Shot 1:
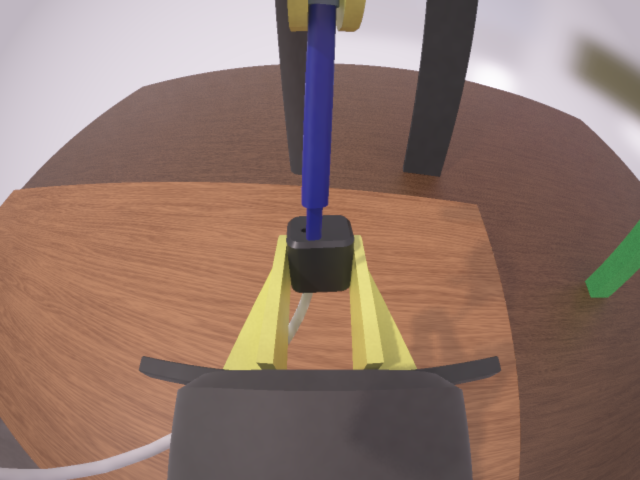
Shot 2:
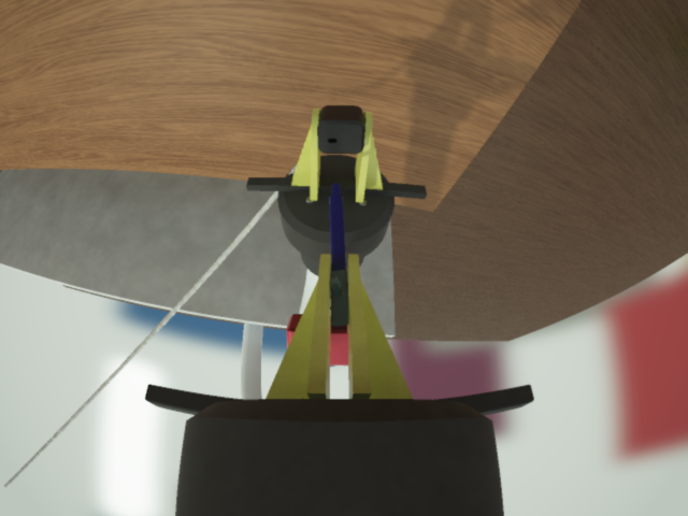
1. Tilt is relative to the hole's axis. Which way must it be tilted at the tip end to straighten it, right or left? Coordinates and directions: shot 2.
right

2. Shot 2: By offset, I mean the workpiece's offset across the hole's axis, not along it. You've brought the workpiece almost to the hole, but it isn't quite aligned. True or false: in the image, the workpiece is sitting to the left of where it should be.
False

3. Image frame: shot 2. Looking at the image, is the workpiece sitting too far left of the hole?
No

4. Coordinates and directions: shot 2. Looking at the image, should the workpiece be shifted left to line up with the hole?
Yes

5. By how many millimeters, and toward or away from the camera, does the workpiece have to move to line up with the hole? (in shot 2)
19.5 mm toward the camera.

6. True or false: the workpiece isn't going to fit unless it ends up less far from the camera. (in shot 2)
True

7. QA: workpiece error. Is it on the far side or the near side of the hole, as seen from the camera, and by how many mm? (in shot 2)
Far side, 19.5 mm
